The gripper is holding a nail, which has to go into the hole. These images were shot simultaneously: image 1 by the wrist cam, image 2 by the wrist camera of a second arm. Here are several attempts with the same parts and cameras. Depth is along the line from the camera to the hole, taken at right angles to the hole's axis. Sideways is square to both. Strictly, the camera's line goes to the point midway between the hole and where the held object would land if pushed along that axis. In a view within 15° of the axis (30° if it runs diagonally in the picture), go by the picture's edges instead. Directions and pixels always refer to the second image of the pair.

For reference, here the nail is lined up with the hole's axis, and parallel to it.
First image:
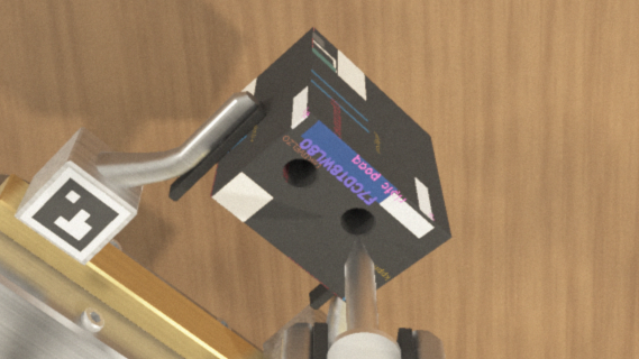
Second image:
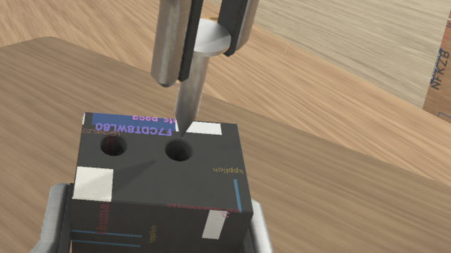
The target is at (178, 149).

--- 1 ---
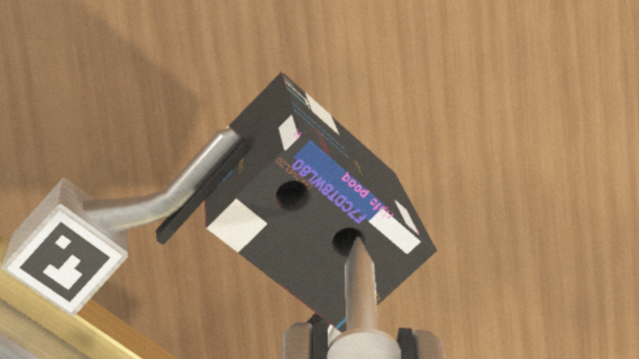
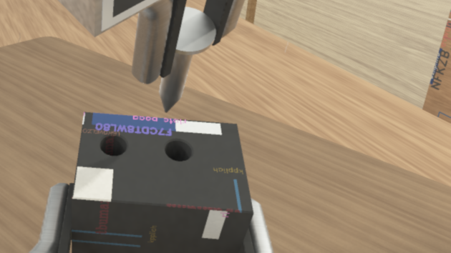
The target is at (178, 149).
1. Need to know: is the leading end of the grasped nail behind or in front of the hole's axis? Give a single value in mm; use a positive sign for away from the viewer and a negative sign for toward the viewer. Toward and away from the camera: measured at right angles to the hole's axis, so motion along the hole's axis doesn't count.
3.4

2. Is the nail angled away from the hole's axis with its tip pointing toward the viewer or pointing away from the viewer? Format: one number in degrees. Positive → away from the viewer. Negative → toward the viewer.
12

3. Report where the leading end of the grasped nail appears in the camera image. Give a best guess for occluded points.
(166, 111)

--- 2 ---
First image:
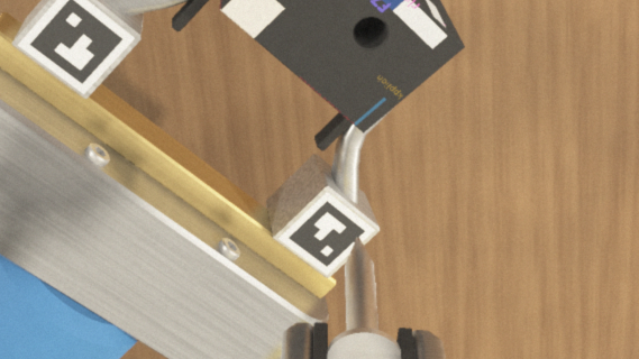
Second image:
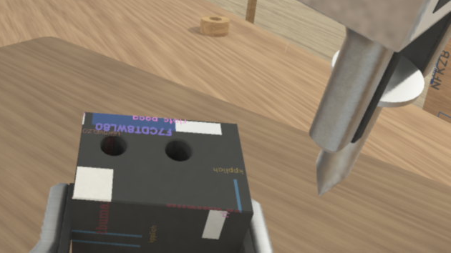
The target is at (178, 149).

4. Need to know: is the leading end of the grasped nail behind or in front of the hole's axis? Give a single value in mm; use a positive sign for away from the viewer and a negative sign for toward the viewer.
-16.1

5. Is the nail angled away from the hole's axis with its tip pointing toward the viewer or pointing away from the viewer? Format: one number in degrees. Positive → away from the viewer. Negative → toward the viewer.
4

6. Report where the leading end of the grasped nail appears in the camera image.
(319, 194)

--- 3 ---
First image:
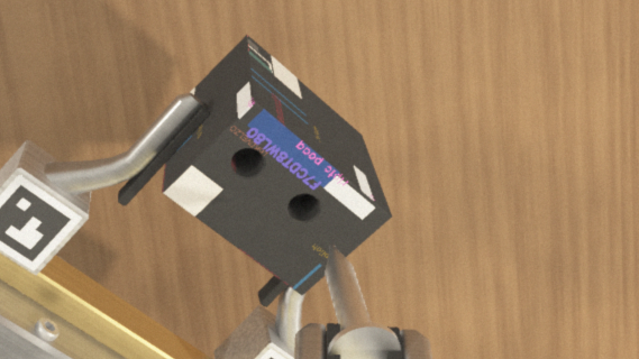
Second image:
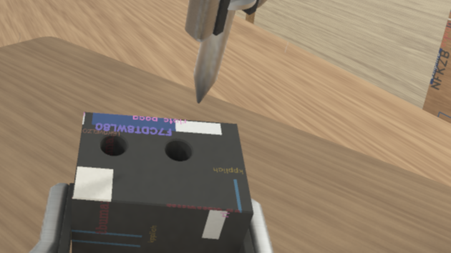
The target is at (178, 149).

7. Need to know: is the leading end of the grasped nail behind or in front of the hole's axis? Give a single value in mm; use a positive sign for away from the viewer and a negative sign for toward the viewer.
3.1

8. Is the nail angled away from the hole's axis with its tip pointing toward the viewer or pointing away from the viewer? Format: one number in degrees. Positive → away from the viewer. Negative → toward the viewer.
-2

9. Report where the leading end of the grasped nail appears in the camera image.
(198, 102)

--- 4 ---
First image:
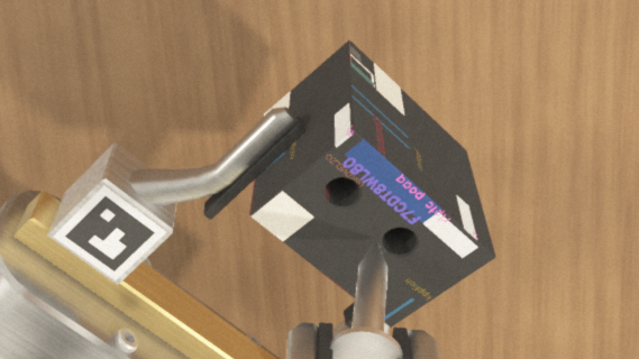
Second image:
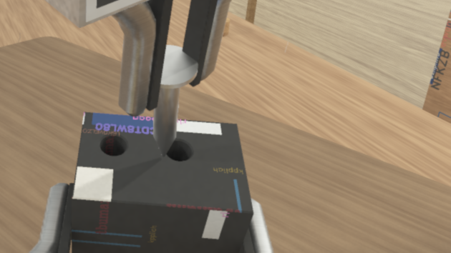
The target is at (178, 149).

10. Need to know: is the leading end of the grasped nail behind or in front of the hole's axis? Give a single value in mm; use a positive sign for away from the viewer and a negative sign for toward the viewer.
-3.2

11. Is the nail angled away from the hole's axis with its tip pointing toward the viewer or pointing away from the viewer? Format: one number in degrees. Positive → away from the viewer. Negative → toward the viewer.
5

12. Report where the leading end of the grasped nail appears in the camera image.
(163, 155)

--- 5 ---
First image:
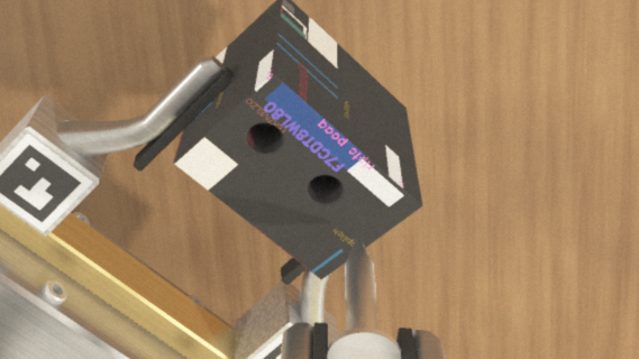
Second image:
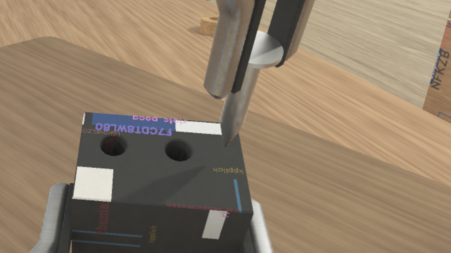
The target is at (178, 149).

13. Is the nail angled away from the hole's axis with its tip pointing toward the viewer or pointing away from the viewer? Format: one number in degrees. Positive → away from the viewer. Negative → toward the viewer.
0

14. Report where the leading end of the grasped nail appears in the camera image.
(224, 145)
